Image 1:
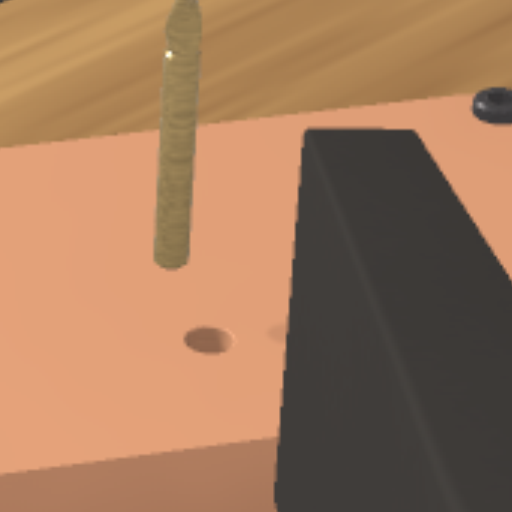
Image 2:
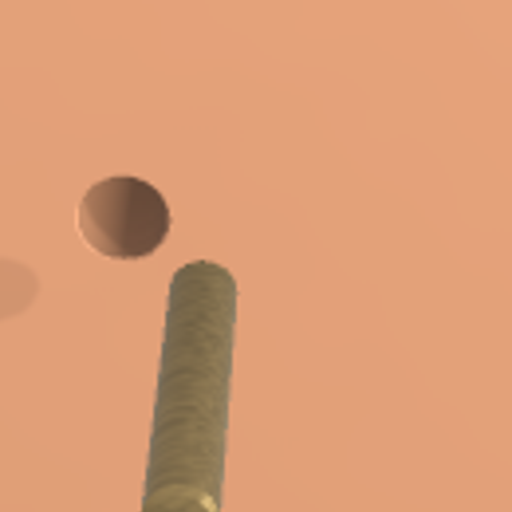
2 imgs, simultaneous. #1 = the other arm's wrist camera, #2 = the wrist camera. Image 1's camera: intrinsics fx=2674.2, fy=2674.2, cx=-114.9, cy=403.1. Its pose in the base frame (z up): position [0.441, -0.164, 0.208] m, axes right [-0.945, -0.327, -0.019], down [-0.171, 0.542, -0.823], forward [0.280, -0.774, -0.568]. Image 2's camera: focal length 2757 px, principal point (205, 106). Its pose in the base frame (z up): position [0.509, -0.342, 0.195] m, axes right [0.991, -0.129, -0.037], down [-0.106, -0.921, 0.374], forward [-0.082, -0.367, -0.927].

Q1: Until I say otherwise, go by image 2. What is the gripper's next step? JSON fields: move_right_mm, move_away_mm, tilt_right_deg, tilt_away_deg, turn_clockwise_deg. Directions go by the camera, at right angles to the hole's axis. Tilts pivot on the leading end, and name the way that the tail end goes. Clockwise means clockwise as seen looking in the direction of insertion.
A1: {"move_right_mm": -5.1, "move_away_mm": 0.2, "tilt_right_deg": 0, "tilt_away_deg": 0, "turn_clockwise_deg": 0}
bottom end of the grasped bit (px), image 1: (170, 261)
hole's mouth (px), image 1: (209, 339)
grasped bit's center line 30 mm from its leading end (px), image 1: (184, 12)
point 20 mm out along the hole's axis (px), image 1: (219, 181)
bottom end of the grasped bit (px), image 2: (203, 288)
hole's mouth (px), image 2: (122, 219)
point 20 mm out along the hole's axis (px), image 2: (98, 375)
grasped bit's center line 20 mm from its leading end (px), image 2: (185, 463)
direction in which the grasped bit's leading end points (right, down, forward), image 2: [0.04, -0.37, 0.93]
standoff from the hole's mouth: 8.5 mm
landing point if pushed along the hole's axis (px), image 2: (208, 226)
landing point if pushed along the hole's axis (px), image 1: (167, 327)
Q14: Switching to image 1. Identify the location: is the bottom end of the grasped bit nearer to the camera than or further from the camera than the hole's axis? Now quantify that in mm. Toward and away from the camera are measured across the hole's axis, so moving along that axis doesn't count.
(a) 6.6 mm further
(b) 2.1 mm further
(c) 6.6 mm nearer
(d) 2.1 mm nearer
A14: b
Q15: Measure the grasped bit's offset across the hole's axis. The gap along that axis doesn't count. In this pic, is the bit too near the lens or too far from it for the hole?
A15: Too far
